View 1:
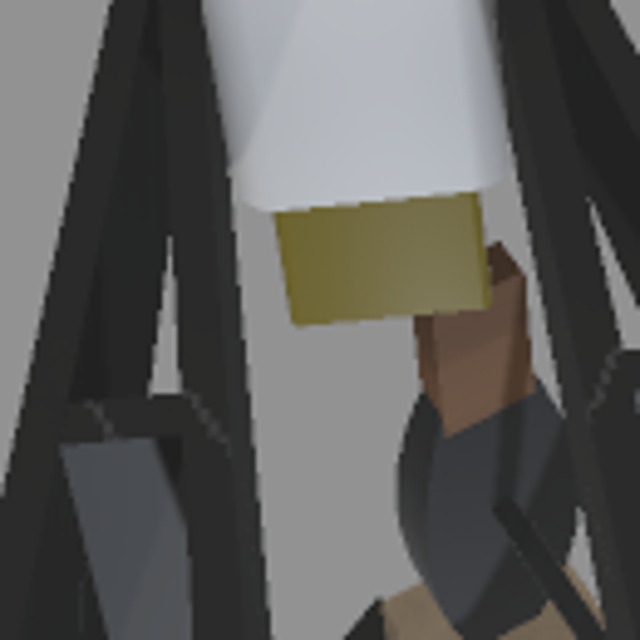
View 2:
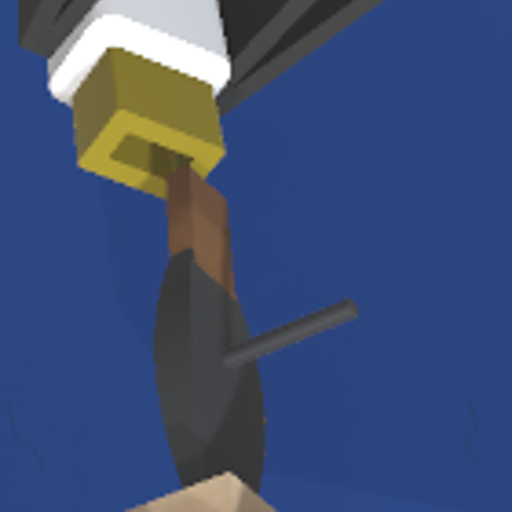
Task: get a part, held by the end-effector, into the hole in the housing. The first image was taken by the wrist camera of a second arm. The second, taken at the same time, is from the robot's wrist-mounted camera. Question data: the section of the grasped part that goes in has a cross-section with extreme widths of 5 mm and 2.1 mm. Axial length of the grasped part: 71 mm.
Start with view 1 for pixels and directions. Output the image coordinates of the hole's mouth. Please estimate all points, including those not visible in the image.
(384, 263)
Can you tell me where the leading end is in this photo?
(466, 277)
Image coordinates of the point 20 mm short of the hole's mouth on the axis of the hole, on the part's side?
(425, 551)
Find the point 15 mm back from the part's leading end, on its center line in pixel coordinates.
(485, 469)
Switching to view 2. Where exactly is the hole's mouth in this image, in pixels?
(151, 158)
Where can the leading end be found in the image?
(196, 187)
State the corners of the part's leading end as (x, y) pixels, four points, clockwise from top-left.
(165, 174), (189, 163), (227, 200), (203, 211)
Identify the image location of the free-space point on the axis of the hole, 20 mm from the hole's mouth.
(181, 366)
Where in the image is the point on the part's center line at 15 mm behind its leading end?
(207, 353)
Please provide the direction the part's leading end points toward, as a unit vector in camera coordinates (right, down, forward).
[0.05, -0.72, 0.69]
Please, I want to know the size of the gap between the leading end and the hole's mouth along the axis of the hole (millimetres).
1.4 mm
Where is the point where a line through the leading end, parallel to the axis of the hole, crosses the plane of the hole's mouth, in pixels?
(194, 174)
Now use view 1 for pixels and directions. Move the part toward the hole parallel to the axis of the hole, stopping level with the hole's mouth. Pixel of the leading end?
(463, 256)
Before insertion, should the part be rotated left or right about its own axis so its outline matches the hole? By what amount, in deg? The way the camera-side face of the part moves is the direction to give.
left, 24°
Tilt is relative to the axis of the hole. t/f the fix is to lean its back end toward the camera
true
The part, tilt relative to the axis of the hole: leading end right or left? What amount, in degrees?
right, 1°
